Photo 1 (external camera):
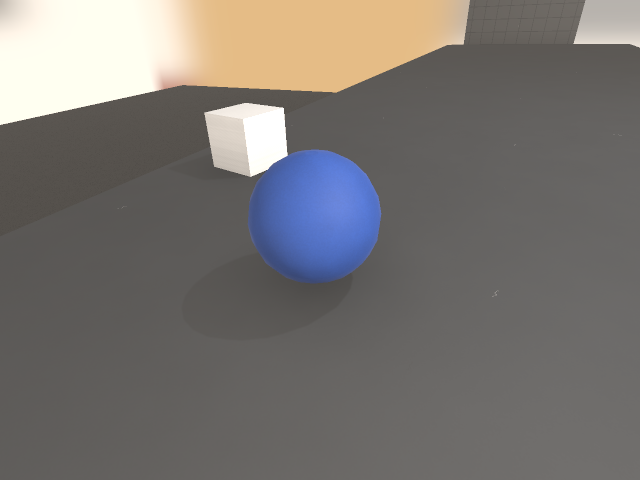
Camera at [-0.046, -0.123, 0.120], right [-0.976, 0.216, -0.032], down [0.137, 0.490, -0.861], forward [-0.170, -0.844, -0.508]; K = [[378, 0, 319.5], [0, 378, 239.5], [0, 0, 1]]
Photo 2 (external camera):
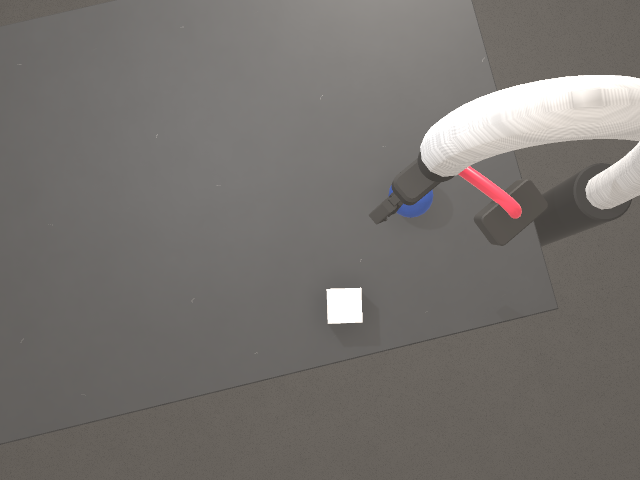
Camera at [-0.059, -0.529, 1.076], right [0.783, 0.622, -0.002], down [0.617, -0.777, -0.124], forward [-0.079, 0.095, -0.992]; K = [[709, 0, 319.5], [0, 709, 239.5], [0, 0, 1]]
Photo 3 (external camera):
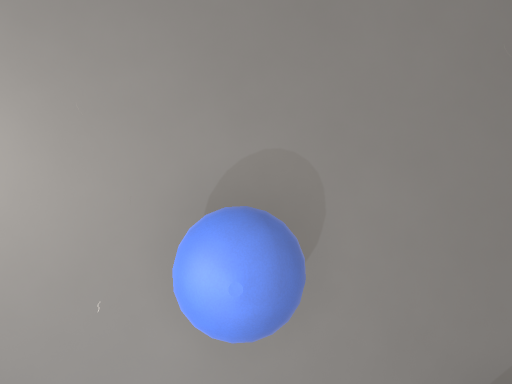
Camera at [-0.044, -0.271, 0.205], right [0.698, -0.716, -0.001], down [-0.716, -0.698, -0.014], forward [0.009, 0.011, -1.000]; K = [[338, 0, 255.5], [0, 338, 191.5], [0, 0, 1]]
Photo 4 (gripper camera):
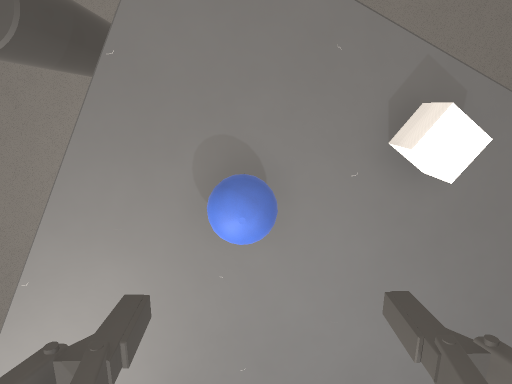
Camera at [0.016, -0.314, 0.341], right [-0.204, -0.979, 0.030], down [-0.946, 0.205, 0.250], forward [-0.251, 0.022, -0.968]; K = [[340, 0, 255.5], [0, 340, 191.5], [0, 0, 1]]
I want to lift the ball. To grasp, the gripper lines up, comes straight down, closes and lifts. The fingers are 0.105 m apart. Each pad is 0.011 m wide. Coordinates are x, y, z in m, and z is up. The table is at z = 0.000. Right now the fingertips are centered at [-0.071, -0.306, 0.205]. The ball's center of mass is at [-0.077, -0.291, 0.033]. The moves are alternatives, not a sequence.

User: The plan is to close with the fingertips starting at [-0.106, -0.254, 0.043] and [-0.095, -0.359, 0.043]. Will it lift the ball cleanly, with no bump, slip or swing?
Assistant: No

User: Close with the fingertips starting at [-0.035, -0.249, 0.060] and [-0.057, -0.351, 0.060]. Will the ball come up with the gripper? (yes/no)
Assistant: no

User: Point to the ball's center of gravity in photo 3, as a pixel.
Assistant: [239, 271]

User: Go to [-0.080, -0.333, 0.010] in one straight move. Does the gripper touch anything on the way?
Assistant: Yes

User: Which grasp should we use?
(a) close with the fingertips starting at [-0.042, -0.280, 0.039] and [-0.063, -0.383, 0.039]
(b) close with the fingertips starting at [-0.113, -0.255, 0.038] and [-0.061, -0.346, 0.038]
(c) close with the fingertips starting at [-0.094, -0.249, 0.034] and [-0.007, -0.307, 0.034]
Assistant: (b)

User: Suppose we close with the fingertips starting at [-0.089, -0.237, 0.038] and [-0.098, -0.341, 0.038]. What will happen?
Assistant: It's held firmly, and lifts cleanly.
